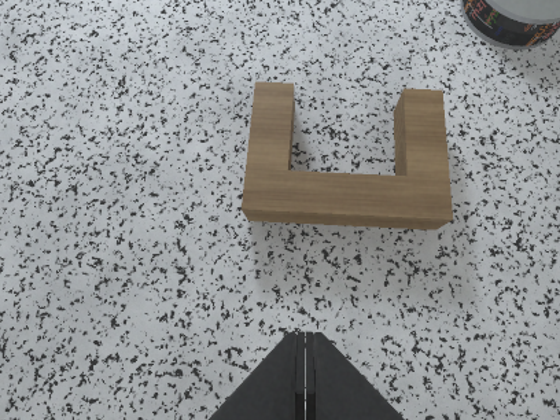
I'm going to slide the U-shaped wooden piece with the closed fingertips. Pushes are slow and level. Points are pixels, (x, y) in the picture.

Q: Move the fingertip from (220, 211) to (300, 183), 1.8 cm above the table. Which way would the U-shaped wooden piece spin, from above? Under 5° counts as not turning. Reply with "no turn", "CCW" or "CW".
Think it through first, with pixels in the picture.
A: In the picture, it goes mostly right.
The center of mass is at (345, 168).
The push's line passes through the center of mass.
Pushing right, through the center of mass, slides it with almost no turn.
Answer: no turn
